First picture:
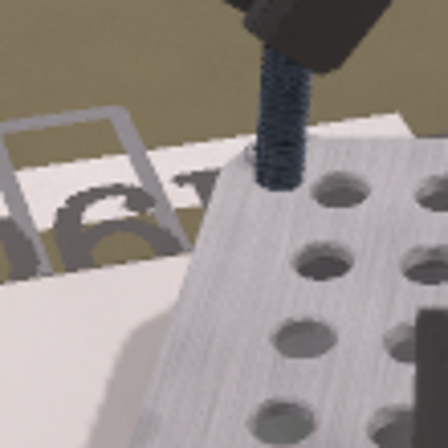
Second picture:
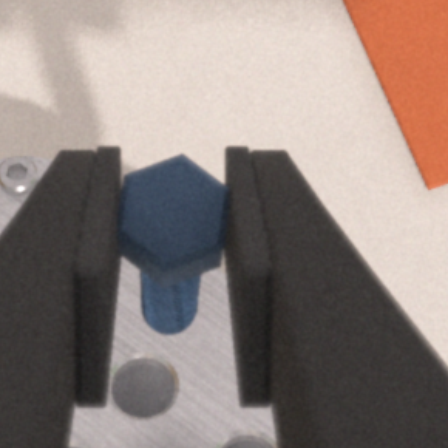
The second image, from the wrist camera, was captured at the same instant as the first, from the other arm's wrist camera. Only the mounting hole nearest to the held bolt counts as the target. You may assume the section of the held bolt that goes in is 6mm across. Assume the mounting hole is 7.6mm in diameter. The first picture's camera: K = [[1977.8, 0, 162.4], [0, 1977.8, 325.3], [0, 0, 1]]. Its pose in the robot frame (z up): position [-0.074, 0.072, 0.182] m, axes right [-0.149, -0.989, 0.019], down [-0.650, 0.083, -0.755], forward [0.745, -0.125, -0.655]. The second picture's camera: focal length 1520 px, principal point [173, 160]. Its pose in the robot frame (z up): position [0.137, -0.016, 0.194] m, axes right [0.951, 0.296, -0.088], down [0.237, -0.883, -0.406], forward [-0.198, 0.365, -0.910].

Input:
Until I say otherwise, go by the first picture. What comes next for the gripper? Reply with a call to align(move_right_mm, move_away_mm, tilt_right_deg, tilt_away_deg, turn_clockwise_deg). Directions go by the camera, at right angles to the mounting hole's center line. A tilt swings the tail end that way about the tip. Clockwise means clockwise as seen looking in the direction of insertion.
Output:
align(1.2, -2.9, -9, -5, 0)
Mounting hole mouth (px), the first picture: [304, 336]
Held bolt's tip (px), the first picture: [278, 180]
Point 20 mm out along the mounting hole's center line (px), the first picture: [291, 205]
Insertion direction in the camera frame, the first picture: [0.12, 0.77, 0.63]
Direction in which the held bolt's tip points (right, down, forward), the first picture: [-0.03, 0.83, 0.56]
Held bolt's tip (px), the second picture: [169, 308]
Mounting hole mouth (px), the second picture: [142, 385]
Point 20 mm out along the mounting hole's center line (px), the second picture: [139, 314]
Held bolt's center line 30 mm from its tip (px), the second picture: [173, 219]
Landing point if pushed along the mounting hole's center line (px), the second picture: [169, 387]
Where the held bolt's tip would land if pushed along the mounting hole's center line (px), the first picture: [292, 322]
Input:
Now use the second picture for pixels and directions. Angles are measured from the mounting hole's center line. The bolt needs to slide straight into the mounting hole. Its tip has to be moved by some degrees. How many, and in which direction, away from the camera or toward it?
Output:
10 degrees, toward the camera.
